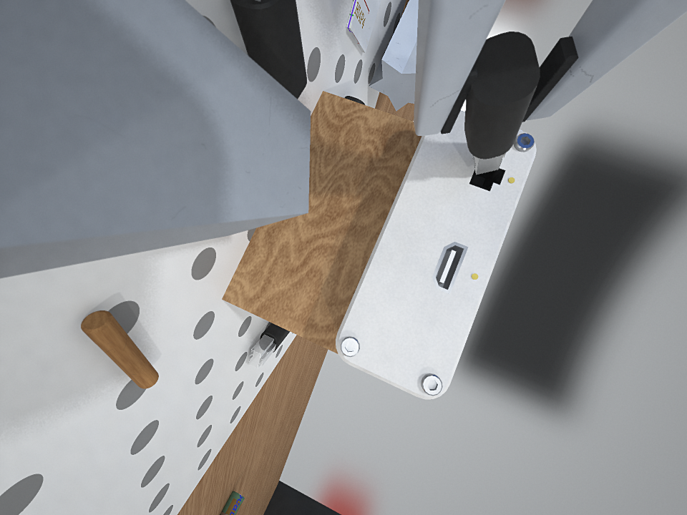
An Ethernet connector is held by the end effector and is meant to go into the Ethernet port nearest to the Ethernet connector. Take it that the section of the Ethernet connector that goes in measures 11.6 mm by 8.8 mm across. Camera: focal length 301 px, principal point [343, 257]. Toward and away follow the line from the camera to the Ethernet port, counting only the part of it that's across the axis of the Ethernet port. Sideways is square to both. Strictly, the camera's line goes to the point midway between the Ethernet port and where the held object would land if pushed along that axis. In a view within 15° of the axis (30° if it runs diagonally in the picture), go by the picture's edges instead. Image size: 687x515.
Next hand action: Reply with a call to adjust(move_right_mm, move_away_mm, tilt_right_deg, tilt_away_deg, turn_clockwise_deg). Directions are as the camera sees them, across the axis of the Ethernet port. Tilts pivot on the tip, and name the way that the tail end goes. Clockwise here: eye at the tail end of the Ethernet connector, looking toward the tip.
adjust(3.8, -1.7, 10, 13, 30)
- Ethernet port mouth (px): [485, 171]
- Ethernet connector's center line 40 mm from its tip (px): [501, 73]
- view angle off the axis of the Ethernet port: 31°
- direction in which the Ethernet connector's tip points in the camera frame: [0.34, 0.10, 0.93]
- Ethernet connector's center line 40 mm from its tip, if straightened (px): [561, 52]
